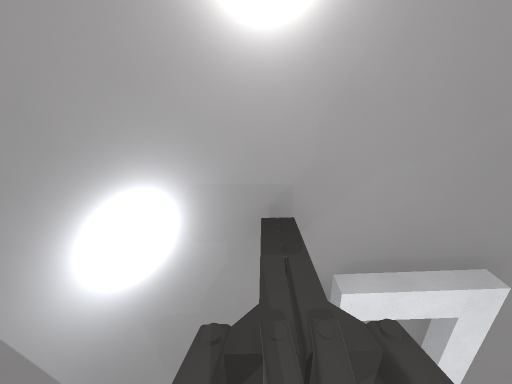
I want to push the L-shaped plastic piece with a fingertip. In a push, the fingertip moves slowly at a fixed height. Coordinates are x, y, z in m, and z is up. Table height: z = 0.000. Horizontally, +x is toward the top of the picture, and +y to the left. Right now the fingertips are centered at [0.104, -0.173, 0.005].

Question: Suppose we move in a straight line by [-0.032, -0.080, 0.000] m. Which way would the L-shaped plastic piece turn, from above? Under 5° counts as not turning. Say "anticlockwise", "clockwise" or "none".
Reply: none

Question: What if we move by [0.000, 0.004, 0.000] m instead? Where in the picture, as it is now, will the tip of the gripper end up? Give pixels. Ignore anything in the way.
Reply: [268, 232]
